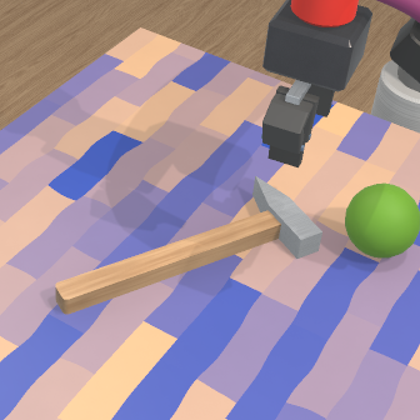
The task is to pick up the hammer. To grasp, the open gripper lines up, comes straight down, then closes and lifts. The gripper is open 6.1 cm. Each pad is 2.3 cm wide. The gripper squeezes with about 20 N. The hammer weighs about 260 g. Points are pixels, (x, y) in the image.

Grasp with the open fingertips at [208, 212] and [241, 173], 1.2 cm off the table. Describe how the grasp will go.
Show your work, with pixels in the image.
Way in: clear.
Between the pads: nothing. They close 0.4 cm to the side of it.
Answer: The fingers miss it, and close on air.
